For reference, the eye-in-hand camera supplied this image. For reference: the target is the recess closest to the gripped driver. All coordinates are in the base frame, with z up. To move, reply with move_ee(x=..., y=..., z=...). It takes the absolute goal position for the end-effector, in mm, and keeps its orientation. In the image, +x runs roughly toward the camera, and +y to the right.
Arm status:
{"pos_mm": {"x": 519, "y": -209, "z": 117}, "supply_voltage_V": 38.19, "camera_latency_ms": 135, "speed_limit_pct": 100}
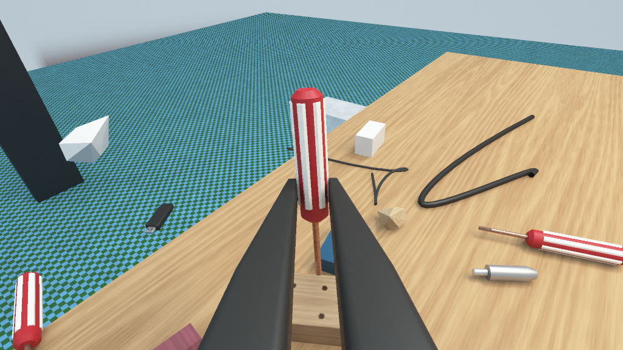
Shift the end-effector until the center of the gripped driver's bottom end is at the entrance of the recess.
move_ee(x=520, y=-208, z=76)
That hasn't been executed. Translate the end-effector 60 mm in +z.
move_ee(x=519, y=-209, z=177)
